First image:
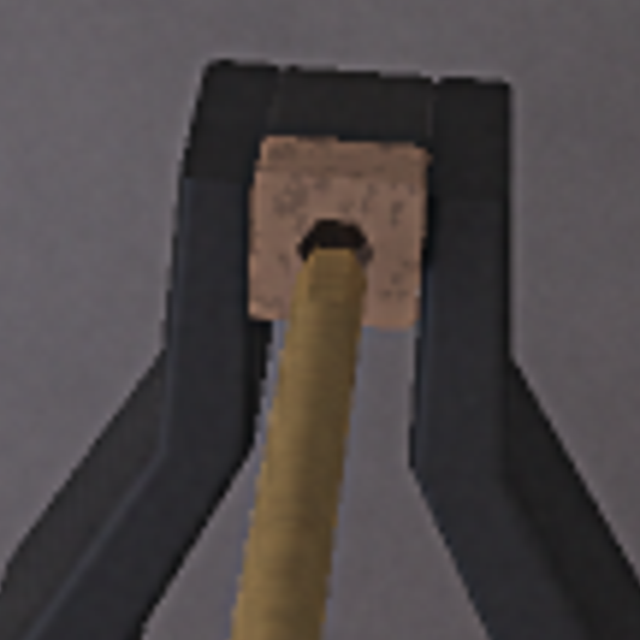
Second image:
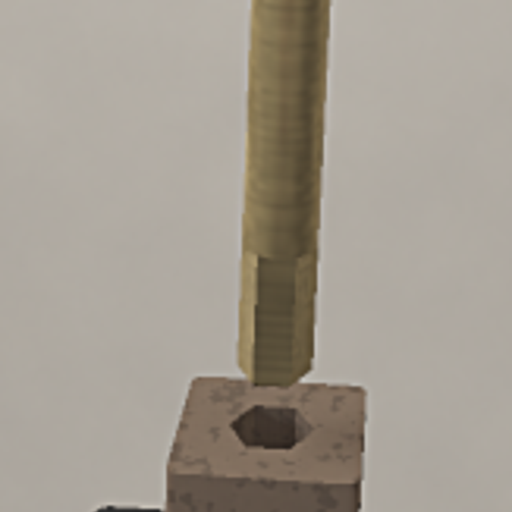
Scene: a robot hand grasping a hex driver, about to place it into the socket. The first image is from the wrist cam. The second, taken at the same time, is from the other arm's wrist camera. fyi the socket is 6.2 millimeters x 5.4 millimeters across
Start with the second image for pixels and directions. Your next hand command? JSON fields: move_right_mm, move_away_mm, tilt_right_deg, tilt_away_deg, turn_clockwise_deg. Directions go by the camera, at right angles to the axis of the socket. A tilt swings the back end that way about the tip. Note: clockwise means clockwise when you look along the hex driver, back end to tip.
{"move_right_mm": -0.1, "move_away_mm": -0.1, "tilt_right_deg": 0, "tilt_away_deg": 0, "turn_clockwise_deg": 0}
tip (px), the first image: (332, 274)
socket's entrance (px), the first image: (335, 251)
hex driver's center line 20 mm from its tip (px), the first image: (313, 396)
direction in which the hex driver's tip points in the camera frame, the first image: [0.07, -0.35, 0.93]
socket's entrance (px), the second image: (271, 427)
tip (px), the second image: (274, 371)
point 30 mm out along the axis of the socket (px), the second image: (288, 28)
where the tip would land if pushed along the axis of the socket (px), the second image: (272, 426)
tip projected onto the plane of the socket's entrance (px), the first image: (336, 250)
